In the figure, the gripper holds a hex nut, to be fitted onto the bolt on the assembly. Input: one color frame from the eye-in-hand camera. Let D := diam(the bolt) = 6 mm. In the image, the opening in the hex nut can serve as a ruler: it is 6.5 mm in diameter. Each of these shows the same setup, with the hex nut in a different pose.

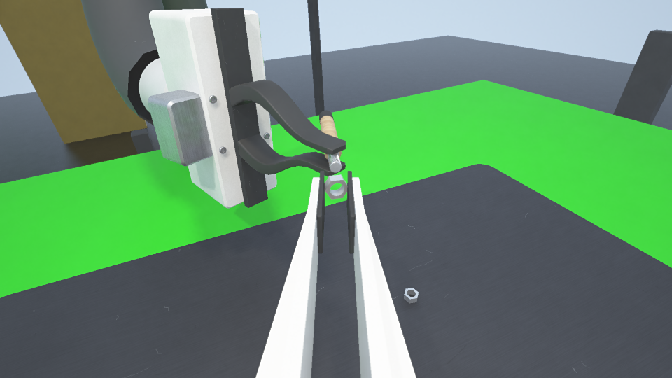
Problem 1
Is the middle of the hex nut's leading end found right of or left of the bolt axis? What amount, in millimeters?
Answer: 2 mm left
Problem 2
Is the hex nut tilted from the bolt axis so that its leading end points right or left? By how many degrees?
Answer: 6 degrees left
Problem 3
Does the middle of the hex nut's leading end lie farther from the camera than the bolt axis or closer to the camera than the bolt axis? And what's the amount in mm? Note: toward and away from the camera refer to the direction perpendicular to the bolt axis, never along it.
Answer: 3 mm farther
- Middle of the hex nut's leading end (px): (334,184)
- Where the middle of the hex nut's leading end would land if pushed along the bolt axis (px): (333,173)
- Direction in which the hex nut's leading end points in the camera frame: [-0.19, -0.50, 0.84]

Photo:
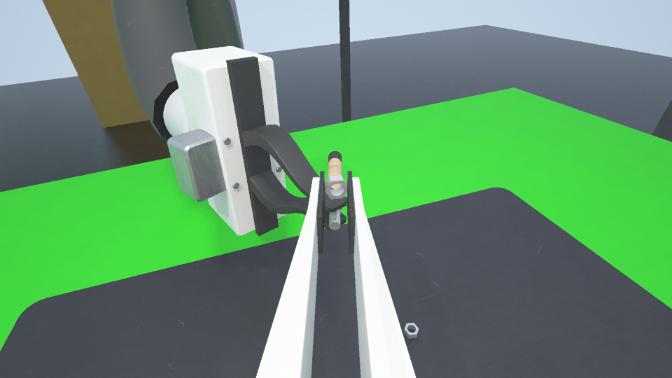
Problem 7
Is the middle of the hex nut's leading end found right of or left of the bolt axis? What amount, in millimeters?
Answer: 0 mm
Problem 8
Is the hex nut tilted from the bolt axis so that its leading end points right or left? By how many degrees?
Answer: 10 degrees left
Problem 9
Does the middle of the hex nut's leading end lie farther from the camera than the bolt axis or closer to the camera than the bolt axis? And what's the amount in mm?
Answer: 26 mm closer
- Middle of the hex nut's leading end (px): (335,183)
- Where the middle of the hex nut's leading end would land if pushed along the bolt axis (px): (335,182)
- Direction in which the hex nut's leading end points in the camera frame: [-0.17, -0.55, 0.82]

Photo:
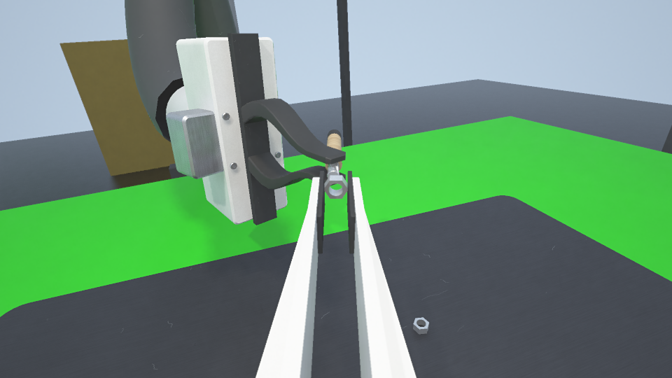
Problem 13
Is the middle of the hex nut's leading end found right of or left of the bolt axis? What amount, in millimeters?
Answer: 1 mm right
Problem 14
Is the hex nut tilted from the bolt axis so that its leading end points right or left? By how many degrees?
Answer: 1 degree right
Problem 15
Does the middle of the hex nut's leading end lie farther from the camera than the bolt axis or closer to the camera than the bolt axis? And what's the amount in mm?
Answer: 0 mm
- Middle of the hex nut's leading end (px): (336,183)
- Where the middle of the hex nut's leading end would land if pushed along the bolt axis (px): (336,177)
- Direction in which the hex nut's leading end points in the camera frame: [0.03, -0.53, 0.85]
